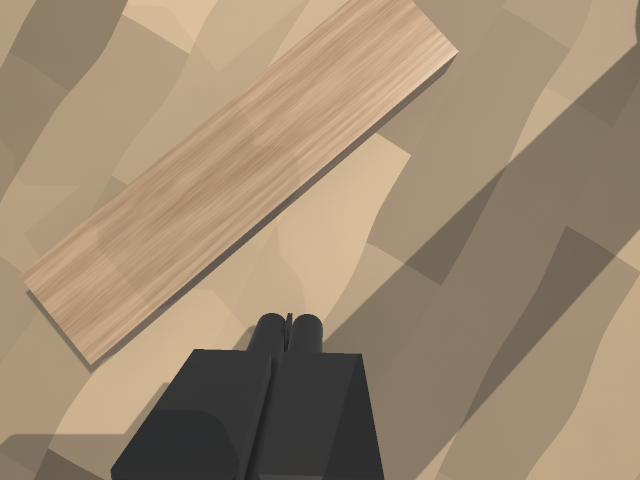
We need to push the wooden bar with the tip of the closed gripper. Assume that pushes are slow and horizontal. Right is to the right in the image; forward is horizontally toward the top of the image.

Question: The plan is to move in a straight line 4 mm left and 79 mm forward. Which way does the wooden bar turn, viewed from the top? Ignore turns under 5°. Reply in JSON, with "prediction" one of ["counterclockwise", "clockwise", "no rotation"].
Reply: {"prediction": "counterclockwise"}
